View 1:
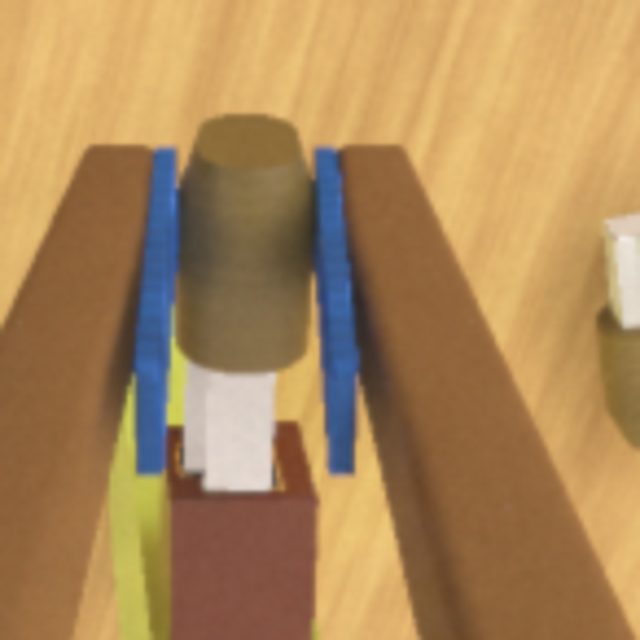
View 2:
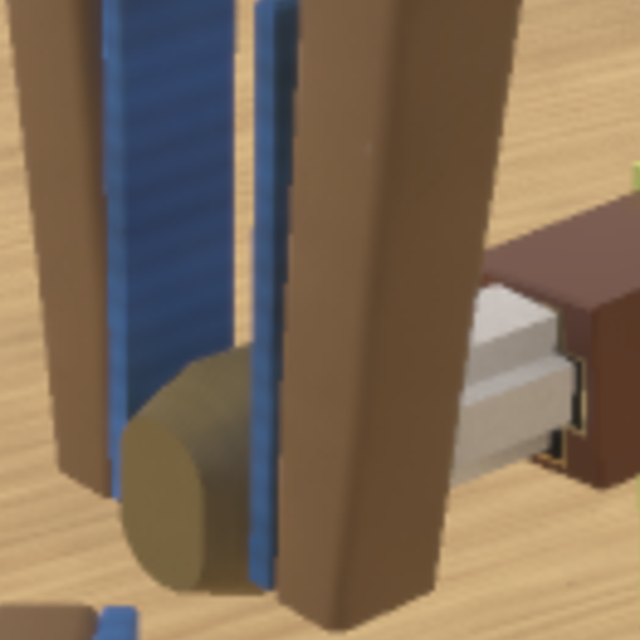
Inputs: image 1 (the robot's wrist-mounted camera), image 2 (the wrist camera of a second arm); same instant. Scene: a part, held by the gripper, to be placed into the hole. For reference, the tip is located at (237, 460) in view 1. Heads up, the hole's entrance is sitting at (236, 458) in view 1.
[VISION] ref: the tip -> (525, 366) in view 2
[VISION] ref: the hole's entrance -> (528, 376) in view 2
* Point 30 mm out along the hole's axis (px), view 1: (242, 192)
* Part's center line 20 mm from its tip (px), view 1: (243, 288)
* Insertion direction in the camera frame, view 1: [-0.02, 0.91, 0.42]
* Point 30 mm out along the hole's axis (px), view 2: (231, 501)
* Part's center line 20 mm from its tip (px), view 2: (329, 441)
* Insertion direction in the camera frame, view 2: [0.74, -0.36, 0.57]
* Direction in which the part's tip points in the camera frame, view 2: [0.74, -0.34, 0.58]
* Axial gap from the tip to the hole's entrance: 0.3 mm
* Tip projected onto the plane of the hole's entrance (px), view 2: (528, 365)
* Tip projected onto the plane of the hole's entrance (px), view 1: (237, 463)
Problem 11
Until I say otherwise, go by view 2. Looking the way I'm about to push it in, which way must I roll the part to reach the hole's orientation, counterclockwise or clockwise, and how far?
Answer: Counterclockwise, 6.4°.
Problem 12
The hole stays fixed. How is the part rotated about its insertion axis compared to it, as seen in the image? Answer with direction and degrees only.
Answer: clockwise 6.4 degrees
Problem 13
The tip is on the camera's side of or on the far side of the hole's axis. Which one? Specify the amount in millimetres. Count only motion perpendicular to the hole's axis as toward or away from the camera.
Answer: Camera's side, 0.5 mm
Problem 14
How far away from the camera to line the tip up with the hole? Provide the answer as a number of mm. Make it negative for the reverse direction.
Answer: 0.5
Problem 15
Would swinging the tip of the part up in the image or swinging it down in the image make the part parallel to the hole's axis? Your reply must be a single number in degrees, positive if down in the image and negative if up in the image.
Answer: -1.5
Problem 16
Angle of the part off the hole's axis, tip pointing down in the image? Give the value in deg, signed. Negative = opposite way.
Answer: 1.5
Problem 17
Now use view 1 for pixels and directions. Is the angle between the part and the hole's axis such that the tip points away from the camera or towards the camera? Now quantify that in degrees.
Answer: Away, 1.3°
